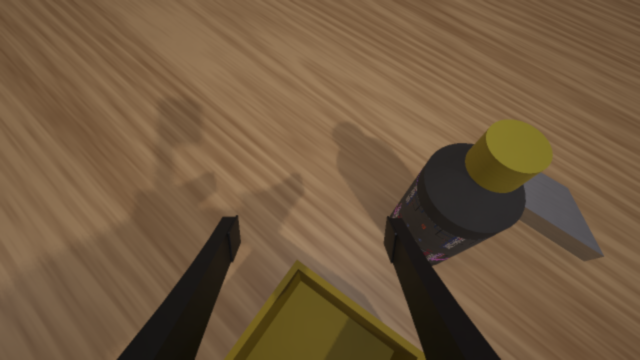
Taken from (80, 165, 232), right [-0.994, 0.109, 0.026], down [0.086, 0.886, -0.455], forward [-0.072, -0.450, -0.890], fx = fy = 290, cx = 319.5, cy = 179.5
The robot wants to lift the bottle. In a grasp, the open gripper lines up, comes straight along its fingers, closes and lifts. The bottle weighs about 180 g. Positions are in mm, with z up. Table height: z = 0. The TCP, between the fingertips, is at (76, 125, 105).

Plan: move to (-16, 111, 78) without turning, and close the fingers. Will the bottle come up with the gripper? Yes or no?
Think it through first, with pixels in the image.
Open fingertips: (410, 204) and (523, 205)
Their height above the table: 78 mm
Way in: clear.
The fingers overlap it by 24 mm from their tips.
Width at the pads: 54 mm
Once gripped, the pads press on it about 5° from head-on.
Weight: about 180 g
Center of mass: (446, 208)
The pads can hold that.
Answer: Yes

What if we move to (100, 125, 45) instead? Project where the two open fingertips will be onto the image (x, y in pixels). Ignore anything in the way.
(222, 261) and (327, 261)

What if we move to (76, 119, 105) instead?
(239, 216) and (382, 217)

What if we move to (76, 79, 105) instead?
(241, 143) and (366, 145)

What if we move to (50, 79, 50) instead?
(295, 186) and (389, 187)

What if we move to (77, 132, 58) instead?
(255, 265) and (368, 265)

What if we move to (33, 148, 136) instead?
(348, 254) and (544, 255)

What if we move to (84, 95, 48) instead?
(247, 212) and (345, 213)

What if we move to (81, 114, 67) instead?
(244, 230) and (357, 231)
